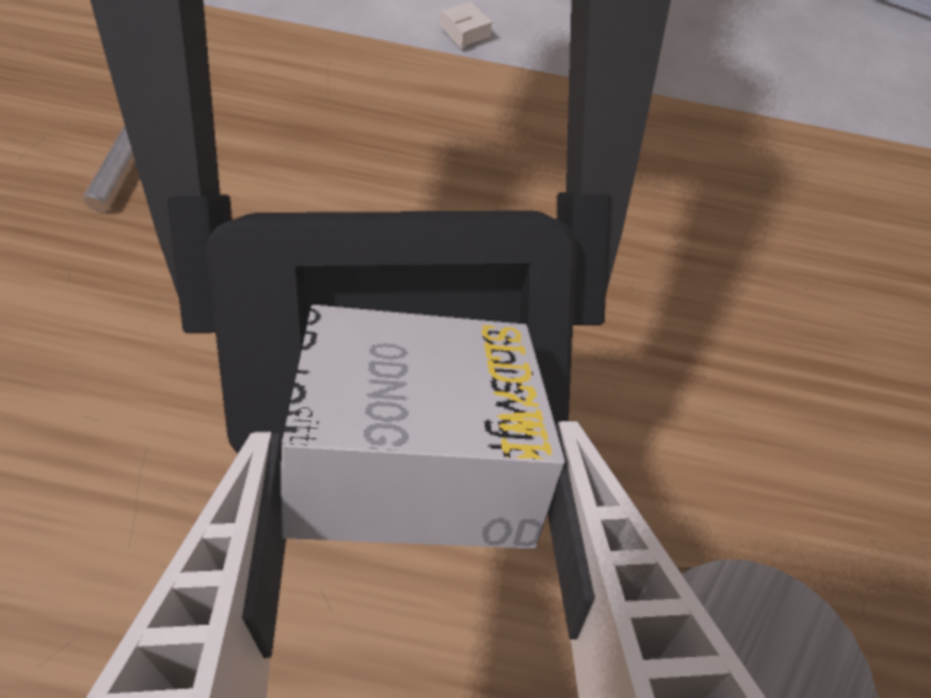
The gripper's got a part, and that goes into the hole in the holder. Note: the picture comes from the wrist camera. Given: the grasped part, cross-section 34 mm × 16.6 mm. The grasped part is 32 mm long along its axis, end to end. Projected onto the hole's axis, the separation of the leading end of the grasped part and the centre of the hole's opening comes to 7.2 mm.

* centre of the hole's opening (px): (415, 328)
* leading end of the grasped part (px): (415, 356)
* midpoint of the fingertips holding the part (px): (417, 452)
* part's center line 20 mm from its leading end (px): (418, 439)
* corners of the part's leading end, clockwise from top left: (312, 304), (526, 324), (506, 402), (309, 388)
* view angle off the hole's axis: 15°
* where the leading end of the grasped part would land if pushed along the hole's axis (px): (415, 344)
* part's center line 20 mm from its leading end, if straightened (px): (416, 400)

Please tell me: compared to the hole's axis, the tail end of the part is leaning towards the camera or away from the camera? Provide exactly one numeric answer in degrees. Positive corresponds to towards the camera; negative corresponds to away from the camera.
-18

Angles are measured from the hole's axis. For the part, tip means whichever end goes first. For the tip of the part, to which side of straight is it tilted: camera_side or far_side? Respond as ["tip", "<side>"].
["tip", "camera_side"]

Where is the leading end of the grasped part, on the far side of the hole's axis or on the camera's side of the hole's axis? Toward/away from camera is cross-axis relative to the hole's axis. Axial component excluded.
far side

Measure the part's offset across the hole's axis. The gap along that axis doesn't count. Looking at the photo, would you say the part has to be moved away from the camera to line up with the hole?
No

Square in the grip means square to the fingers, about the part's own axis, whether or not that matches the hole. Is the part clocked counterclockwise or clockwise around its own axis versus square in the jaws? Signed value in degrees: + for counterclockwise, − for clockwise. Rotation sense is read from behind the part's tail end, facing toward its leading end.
-8

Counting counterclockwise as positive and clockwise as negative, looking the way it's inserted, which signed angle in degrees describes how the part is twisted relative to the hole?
-8°

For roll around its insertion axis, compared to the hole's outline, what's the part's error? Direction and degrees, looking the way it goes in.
Clockwise 8°
